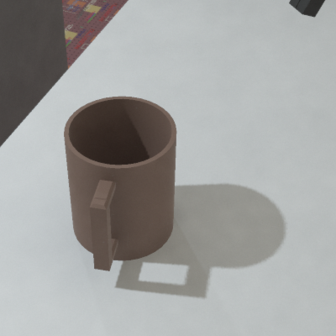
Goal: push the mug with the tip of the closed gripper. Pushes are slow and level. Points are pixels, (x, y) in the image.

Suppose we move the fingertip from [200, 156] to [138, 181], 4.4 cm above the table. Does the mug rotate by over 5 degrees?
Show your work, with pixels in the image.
In the image, it goes mostly left.
The center of mass is at [120, 190].
The push's line passes through the center of mass.
Pushing left, through the center of mass, slides it with almost no turn.
Answer: No.
